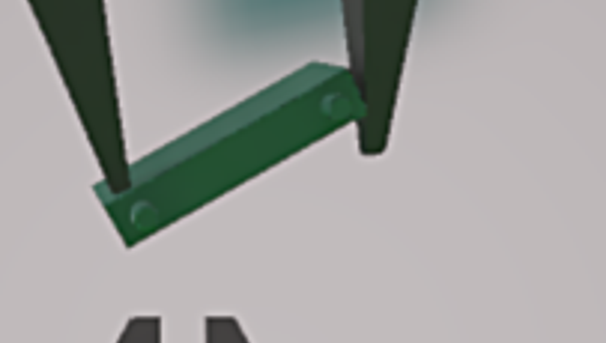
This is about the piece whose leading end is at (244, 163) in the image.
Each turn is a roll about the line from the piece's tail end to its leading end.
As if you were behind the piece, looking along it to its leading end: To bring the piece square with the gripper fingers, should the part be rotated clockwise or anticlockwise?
anticlockwise
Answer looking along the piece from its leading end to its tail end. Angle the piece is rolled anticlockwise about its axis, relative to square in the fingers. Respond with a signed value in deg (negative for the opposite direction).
+21
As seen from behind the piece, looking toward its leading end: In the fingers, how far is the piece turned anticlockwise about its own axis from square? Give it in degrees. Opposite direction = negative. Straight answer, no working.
-21
